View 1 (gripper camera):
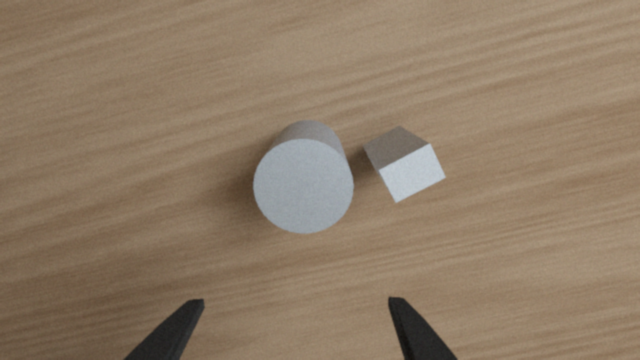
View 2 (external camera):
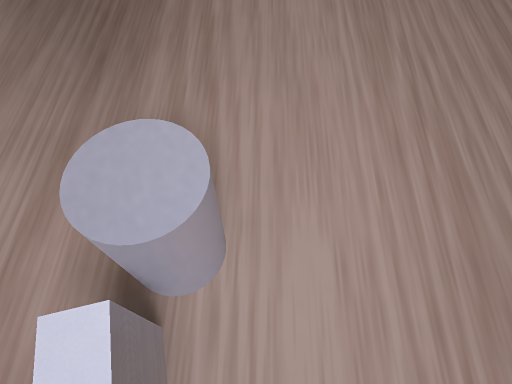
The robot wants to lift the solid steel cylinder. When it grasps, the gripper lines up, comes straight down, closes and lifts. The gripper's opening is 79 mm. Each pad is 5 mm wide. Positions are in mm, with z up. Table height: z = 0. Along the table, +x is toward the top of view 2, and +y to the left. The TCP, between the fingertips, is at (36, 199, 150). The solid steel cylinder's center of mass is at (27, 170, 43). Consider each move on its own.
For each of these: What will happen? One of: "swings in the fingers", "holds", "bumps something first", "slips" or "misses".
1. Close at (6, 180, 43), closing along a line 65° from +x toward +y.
slips
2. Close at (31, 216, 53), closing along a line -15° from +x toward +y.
misses
